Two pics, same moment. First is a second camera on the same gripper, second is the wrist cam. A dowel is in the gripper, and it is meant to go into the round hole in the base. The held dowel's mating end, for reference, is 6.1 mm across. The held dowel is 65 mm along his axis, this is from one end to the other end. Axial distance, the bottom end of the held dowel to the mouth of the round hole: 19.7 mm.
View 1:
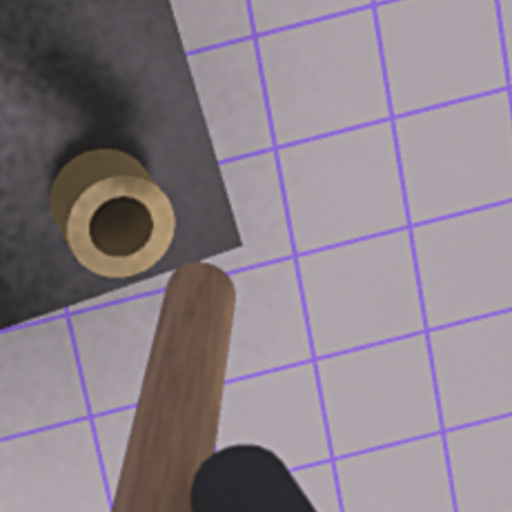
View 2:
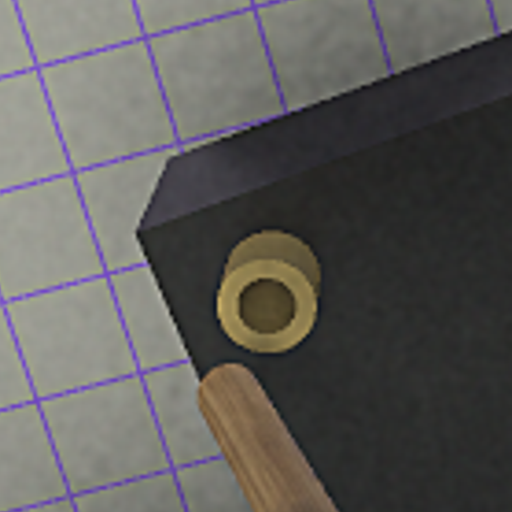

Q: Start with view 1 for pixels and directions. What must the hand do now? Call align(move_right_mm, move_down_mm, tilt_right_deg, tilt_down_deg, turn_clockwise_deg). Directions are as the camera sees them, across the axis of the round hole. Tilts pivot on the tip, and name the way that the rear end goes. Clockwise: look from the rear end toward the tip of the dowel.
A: align(-2.4, 0.8, 20, 1, 0)
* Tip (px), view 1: x=200, y=294
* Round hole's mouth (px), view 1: x=121, y=227
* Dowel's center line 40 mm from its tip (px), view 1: x=161, y=500
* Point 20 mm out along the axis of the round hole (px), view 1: x=174, y=304
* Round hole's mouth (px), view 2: x=266, y=306
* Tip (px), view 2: x=227, y=393
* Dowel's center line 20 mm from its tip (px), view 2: x=283, y=491
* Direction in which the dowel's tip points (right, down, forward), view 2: [-0.35, -0.22, 0.91]
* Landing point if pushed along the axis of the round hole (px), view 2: x=245, y=313
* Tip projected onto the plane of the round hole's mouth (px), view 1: x=145, y=219

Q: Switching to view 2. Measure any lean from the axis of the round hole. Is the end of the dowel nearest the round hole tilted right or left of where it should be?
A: left

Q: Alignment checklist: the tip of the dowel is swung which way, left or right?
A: left
